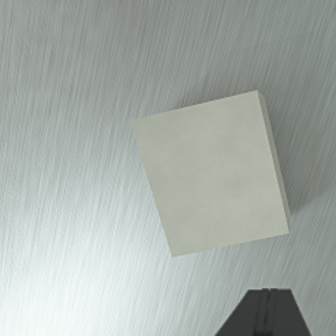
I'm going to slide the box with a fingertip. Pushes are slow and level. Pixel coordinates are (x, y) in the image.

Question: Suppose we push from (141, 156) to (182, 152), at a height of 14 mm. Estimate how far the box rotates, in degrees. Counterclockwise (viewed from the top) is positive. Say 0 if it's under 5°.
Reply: -12

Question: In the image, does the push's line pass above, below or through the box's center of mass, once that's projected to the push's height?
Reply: Above it
